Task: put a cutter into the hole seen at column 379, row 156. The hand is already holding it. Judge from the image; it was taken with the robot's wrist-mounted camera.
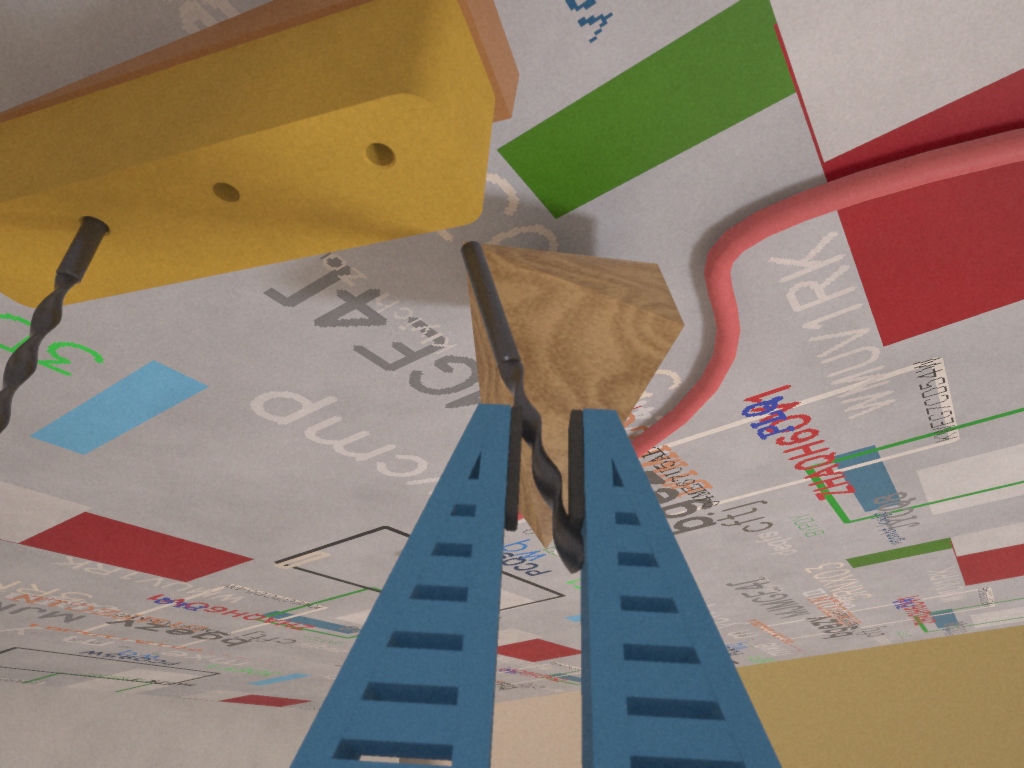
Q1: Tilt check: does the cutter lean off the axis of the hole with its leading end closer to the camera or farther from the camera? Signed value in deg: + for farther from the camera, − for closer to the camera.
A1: 10

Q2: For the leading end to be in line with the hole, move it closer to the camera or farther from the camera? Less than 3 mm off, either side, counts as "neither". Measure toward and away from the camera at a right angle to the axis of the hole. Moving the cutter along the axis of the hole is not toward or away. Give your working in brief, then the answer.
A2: Leading end at (470, 248), hole at (379, 156)
Gap along the axis ≈ 0.6 mm
Pushed straight in, it lands at (471, 245)
Its miss has a component of 67.0 px farther from the camera
Scale that way ≈ 4.8 px/mm
Offset = 67.0 / 4.8 = 14.0 mm
So: closer

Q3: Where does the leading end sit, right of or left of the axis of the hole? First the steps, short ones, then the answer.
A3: Leading end at (470, 248), hole at (379, 156)
Gap along the axis ≈ 0.6 mm
Pushed straight in, it lands at (471, 245)
Its miss has a component of 105.1 px right
Scale that way ≈ 6.71 px/mm
Offset = 105.1 / 6.71 = 15.7 mm
So: right

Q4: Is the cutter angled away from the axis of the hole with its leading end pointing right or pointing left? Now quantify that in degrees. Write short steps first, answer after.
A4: Leading end at (470, 248)
50 mm back along its center line: (564, 527)
If it were straight, that would be at (432, 553)
The difference has a component of 116.7 px right
At about 8.13 px/mm, that's 116.7 / 8.13 = 14.4 mm
Its tail end leans asin(14.4 / 50) = 17° that way, so its leading end points left
So: 17 degrees left
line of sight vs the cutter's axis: 43 degrees
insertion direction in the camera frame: [0.06, -0.86, 0.51]
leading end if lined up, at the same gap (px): (378, 159)
